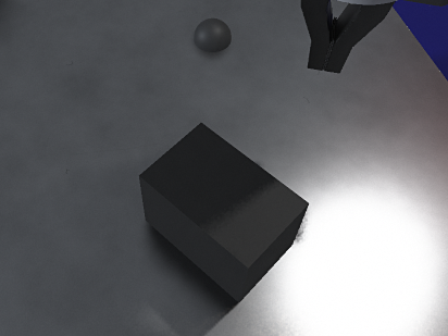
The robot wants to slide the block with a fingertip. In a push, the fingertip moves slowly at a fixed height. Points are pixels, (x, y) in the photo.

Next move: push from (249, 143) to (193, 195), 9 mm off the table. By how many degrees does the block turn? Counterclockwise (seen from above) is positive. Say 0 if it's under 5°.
33
